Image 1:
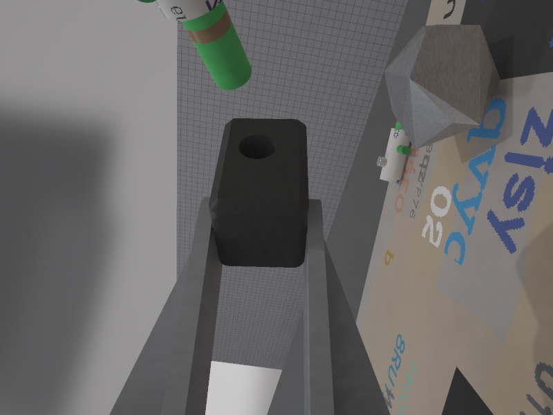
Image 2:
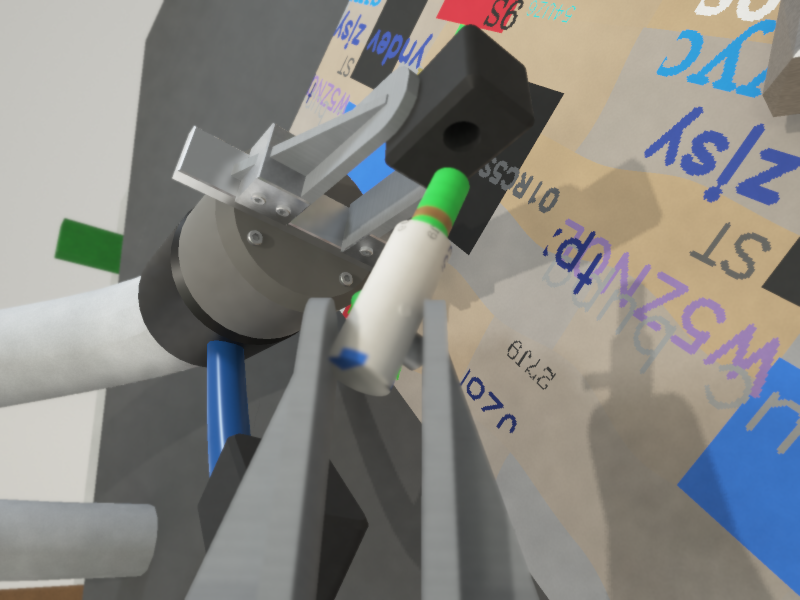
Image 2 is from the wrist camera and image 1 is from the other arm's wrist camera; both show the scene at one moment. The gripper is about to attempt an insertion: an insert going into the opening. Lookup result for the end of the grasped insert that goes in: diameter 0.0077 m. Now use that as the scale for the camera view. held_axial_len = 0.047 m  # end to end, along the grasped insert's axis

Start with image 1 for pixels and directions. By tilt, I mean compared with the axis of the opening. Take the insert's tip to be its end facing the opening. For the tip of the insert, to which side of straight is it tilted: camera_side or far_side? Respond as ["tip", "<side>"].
["tip", "far_side"]
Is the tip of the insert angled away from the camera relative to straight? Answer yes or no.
yes
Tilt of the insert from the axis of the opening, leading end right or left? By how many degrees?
right, 17.0°
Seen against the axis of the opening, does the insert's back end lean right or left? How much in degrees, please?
left, 17.0°
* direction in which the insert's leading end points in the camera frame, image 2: [0.37, -0.78, 0.50]
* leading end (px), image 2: [452, 181]
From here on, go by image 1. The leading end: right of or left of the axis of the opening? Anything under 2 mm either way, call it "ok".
left
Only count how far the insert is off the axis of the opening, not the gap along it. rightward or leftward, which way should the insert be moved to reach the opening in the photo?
rightward
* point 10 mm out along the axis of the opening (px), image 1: [255, 108]
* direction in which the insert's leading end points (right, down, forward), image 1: [0.28, 0.47, 0.84]
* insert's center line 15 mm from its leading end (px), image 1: [200, 7]
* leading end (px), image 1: [234, 76]
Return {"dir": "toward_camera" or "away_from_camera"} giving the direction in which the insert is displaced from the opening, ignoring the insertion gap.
{"dir": "away_from_camera"}
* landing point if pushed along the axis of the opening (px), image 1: [240, 145]
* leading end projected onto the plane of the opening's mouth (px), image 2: [450, 126]
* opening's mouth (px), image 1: [257, 146]
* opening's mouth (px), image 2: [462, 137]
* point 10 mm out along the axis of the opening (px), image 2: [463, 168]
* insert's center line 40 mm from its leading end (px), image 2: [374, 341]
